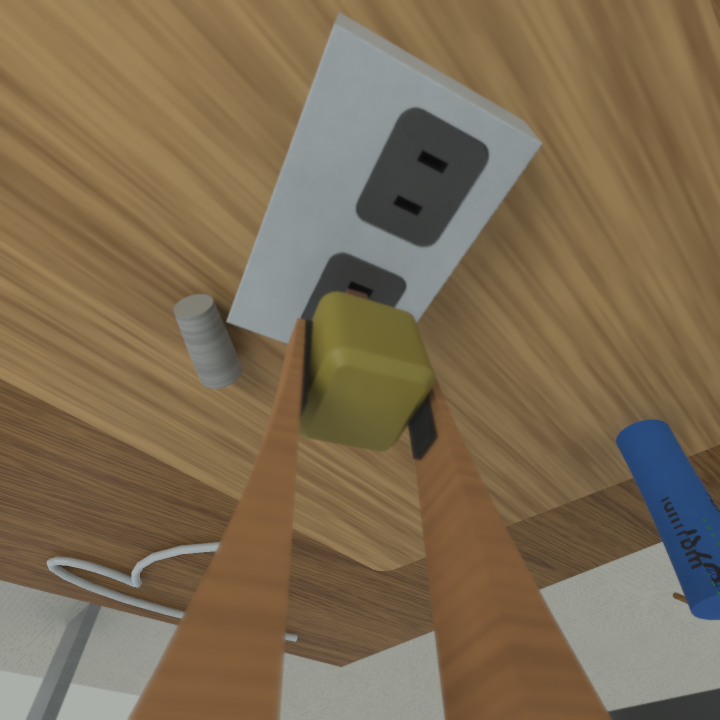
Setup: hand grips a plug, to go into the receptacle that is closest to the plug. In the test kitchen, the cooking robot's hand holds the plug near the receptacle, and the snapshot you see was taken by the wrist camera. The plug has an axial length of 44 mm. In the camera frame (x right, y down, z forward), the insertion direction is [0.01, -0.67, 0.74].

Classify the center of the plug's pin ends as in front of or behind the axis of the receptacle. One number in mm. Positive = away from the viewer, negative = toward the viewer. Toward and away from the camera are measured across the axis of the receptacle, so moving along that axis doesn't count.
-0.3
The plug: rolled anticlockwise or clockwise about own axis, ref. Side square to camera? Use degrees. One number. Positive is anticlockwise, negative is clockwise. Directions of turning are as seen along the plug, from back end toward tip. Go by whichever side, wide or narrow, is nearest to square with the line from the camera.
-29
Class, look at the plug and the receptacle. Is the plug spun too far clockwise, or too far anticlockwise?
anticlockwise
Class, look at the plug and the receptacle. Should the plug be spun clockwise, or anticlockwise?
clockwise
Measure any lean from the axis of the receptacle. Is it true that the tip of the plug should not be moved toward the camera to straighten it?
No
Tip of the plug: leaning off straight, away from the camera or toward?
Away
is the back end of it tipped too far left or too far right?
right
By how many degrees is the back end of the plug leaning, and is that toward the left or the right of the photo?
7°, toward the right.
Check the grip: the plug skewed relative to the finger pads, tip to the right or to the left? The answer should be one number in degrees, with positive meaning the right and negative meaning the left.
-4
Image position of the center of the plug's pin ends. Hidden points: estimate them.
(348, 309)
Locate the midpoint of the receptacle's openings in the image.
(351, 304)
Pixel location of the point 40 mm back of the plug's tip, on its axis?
(362, 399)
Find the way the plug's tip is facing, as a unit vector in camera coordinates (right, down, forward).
[-0.11, -0.63, 0.77]
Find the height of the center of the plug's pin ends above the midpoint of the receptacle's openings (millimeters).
3.3 mm
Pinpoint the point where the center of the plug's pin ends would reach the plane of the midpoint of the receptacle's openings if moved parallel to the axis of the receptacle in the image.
(348, 303)
